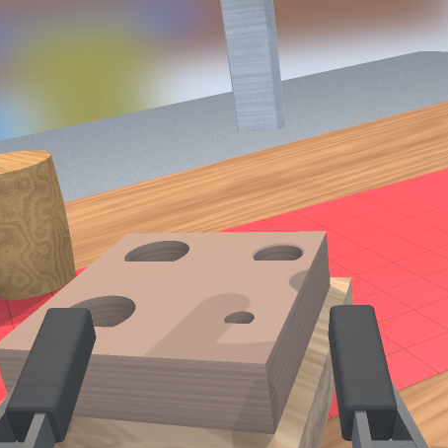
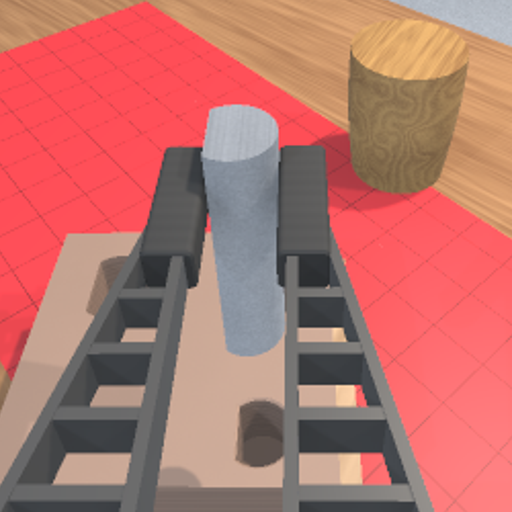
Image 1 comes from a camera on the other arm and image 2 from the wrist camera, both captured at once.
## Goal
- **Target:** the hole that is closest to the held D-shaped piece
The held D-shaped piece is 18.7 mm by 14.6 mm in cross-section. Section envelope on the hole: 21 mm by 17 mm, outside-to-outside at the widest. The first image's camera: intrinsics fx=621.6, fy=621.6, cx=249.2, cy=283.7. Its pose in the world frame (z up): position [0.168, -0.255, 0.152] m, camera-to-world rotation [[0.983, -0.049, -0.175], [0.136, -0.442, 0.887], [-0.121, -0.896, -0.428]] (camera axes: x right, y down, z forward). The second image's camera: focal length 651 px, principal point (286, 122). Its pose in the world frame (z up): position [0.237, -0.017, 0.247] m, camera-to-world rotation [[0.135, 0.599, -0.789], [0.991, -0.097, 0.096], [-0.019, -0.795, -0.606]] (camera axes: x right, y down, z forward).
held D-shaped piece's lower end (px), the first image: (261, 128)
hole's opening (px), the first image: (278, 253)
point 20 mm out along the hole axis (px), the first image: (273, 208)
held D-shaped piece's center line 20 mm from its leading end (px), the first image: (255, 74)
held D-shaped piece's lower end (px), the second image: (249, 324)
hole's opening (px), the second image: (258, 431)
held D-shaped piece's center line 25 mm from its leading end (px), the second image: (243, 260)
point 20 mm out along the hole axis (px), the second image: (255, 396)
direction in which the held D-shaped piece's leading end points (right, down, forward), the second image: [0.02, 0.80, 0.60]
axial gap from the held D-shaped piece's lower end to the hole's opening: 52.7 mm
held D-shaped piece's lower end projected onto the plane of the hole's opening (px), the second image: (258, 428)
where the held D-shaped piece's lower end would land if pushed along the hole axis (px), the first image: (275, 253)

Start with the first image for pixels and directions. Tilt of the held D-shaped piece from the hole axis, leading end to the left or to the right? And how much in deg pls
0°

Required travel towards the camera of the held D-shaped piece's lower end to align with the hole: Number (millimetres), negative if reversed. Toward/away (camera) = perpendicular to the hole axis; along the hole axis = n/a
0.2

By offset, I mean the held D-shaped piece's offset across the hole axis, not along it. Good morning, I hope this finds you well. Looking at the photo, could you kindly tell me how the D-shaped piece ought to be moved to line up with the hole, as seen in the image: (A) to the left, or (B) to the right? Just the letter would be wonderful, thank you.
B

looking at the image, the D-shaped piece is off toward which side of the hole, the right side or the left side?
the left side

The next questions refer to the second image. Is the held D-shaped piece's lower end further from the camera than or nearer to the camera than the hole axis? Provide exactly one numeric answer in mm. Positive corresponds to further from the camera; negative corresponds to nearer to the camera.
1.0
